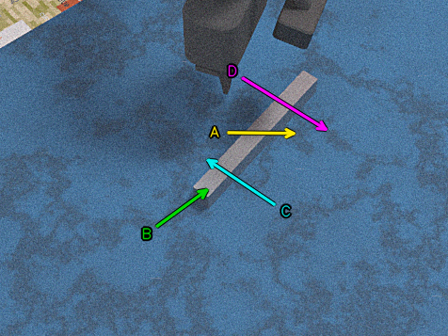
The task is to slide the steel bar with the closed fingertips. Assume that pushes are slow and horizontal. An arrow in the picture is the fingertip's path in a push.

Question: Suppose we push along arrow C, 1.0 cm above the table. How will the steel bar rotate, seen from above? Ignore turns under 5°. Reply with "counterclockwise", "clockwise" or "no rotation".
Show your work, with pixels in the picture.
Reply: The push goes from [274, 204] to [208, 160].
In the picture, it goes mostly left.
The center of mass is at [257, 136].
The push's line passes below the center of mass.
Pushing left, below the center of mass, turns it clockwise.
Answer: clockwise
